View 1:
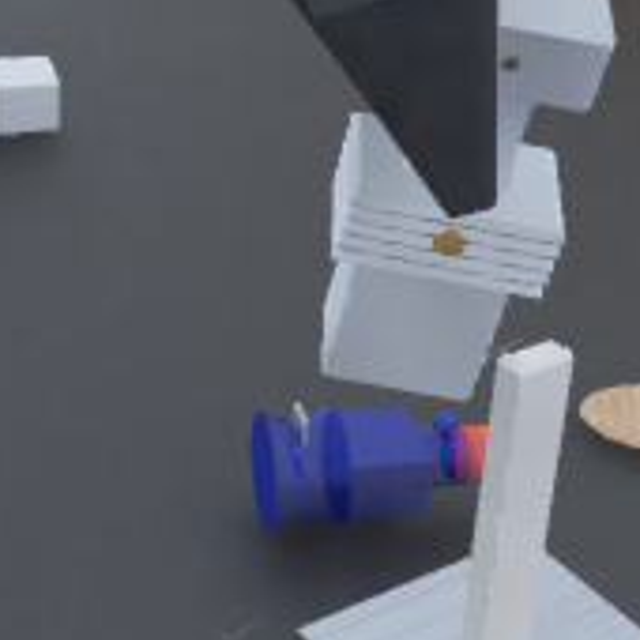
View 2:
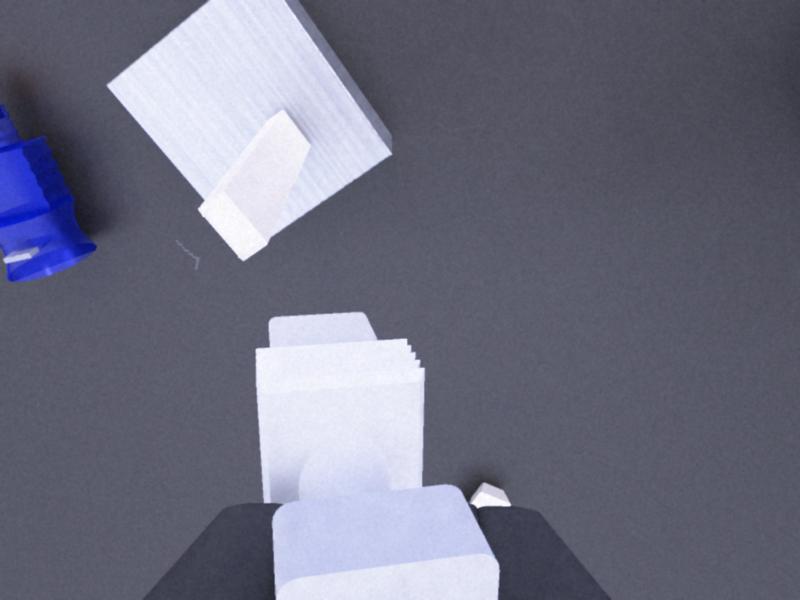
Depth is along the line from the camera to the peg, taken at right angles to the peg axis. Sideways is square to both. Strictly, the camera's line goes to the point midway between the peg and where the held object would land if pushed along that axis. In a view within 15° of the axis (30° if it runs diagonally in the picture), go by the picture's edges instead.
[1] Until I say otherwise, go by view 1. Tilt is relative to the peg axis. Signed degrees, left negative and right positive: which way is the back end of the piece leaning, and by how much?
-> +10°
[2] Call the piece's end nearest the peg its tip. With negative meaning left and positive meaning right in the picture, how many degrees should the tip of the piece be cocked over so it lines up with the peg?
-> 10°
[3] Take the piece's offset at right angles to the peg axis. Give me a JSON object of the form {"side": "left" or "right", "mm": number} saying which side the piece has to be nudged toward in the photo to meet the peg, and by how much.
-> {"side": "right", "mm": 21}
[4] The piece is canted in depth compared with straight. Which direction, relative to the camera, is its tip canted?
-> Away from the camera
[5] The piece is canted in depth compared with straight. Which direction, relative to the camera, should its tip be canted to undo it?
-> Toward the camera
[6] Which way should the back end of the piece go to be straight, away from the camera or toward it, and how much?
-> Away from the camera, 10 degrees.
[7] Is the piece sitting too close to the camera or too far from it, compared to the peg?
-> Too close
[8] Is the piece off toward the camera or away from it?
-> toward
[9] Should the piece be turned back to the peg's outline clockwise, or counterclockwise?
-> counterclockwise
